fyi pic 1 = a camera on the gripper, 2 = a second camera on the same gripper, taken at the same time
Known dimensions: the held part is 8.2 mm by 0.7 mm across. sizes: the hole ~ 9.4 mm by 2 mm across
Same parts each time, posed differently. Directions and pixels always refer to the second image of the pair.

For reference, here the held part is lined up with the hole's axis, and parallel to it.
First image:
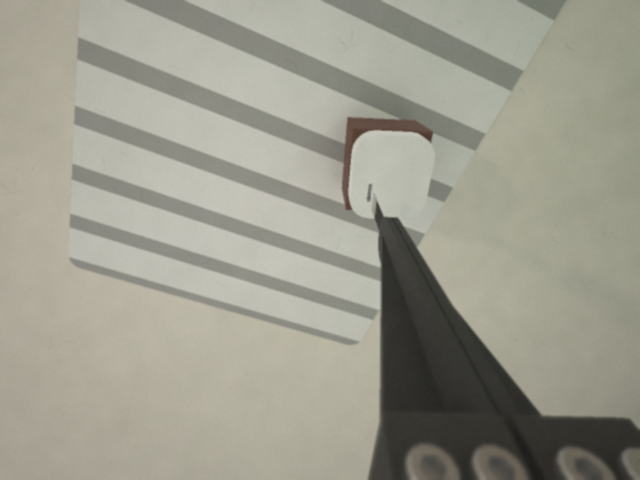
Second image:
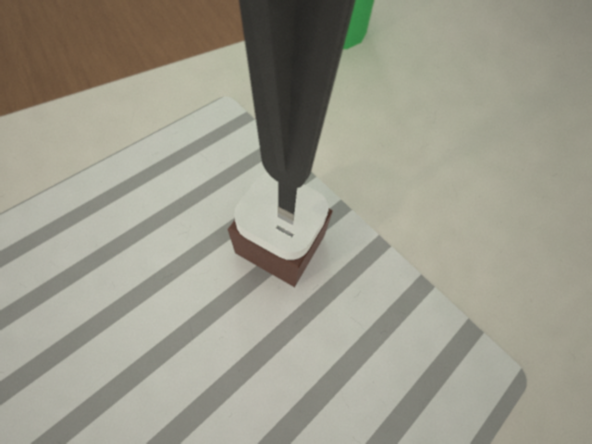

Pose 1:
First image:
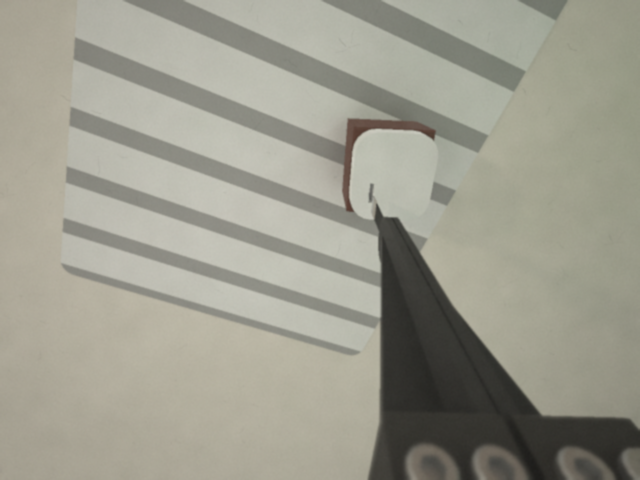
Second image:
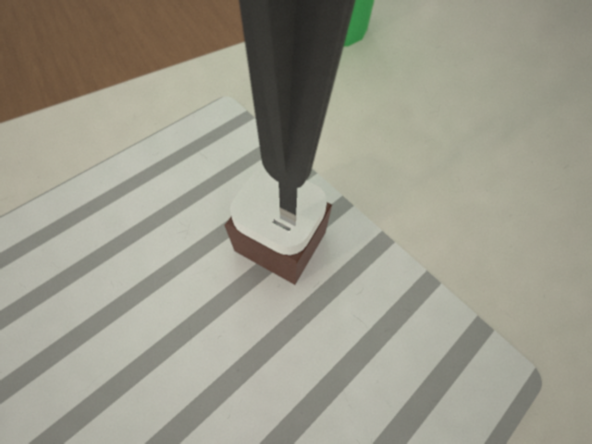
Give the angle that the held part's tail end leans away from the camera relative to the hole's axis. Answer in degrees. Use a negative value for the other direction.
0
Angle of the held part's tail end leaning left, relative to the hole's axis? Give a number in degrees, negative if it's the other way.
0
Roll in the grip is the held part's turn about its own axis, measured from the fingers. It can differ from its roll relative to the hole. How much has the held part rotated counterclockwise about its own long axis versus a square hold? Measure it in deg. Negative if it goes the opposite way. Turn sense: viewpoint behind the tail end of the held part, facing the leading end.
0
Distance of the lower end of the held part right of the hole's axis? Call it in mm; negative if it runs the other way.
+3
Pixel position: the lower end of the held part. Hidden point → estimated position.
[287, 221]
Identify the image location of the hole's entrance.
[281, 225]
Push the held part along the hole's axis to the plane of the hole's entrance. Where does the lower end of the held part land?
[287, 228]

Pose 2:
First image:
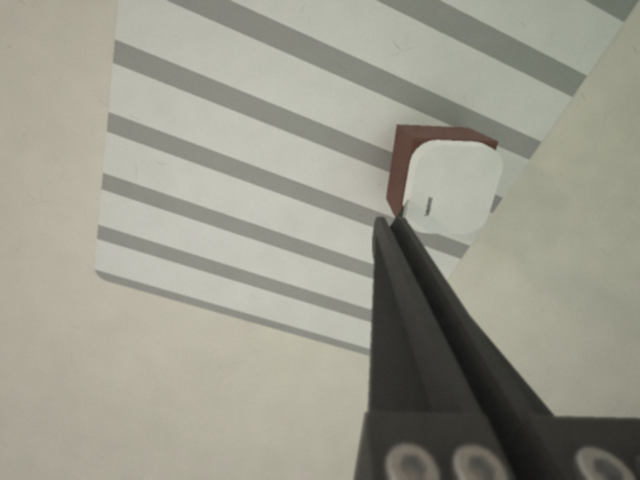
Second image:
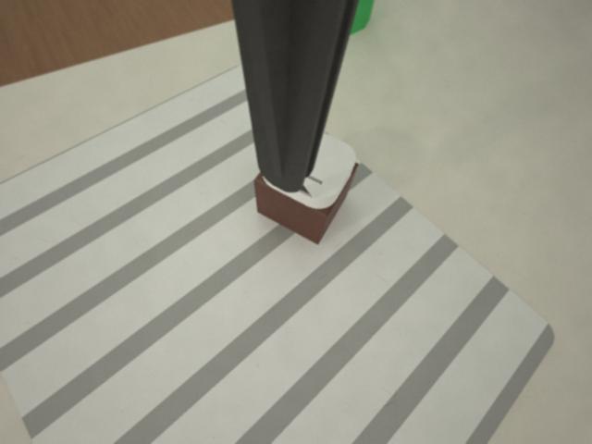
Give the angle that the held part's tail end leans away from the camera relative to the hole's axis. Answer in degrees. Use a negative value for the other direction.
-22
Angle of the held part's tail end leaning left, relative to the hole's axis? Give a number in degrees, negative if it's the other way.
+10
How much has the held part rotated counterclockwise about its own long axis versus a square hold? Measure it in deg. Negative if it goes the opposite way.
0
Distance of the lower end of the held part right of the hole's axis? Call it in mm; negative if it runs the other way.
-3
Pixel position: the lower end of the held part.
[304, 193]
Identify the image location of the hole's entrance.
[313, 178]
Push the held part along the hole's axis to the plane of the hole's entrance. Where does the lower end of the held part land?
[304, 194]
